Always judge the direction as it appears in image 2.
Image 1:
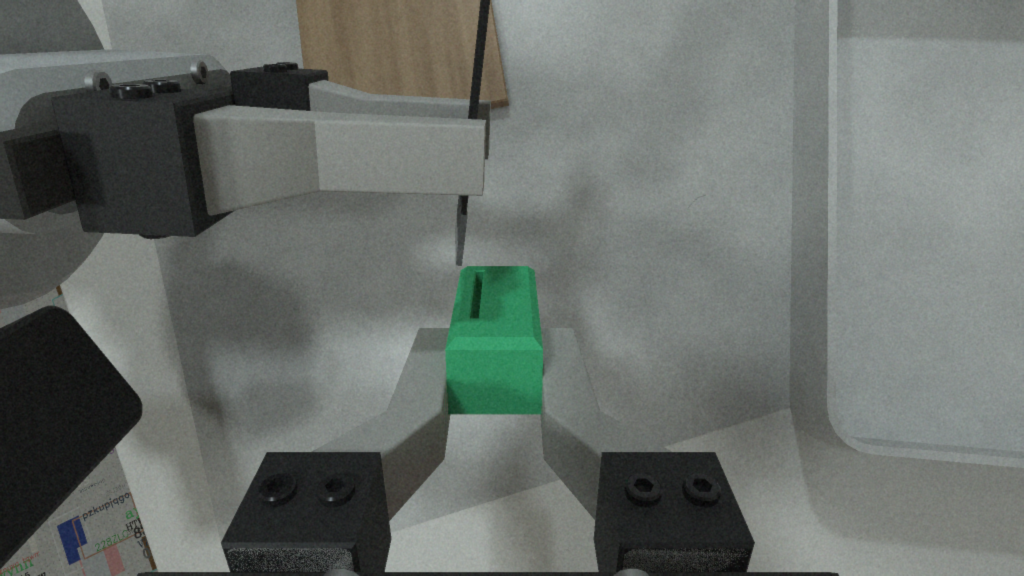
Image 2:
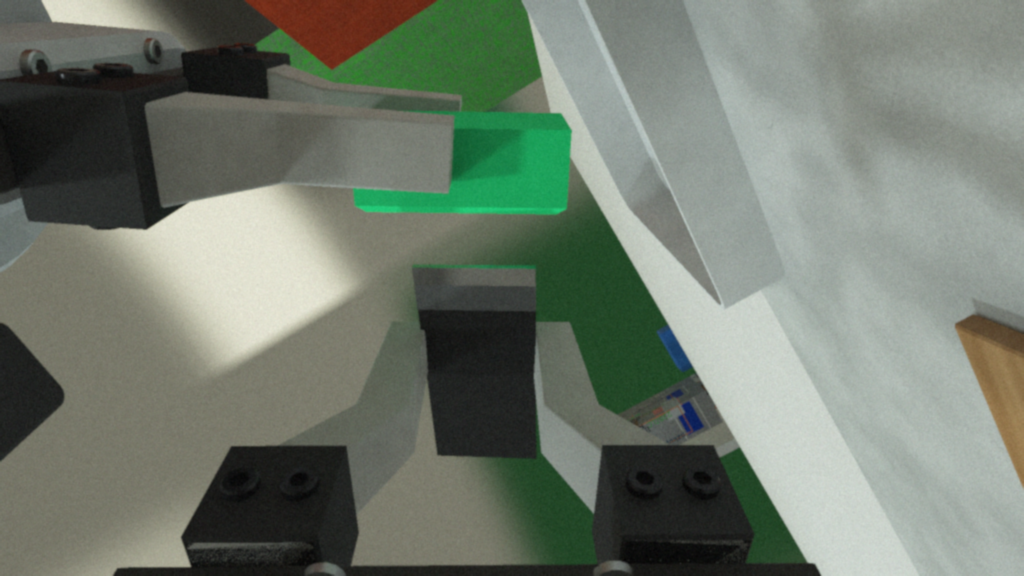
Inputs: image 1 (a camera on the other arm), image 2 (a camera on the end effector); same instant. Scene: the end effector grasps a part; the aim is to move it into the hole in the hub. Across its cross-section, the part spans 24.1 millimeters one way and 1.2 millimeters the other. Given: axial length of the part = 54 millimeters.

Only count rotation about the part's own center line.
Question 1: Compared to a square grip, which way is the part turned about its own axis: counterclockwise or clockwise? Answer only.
clockwise
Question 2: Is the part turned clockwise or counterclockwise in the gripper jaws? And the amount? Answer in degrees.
5° clockwise
